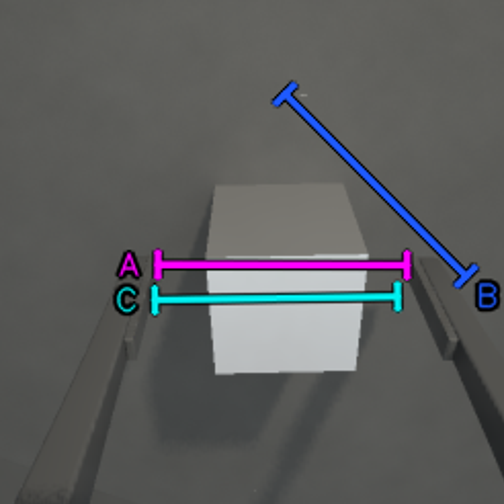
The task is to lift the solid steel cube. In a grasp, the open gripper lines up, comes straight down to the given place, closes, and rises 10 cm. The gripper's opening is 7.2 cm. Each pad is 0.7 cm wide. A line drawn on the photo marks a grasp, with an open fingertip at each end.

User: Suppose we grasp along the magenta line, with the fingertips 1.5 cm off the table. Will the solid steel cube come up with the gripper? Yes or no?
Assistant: Yes
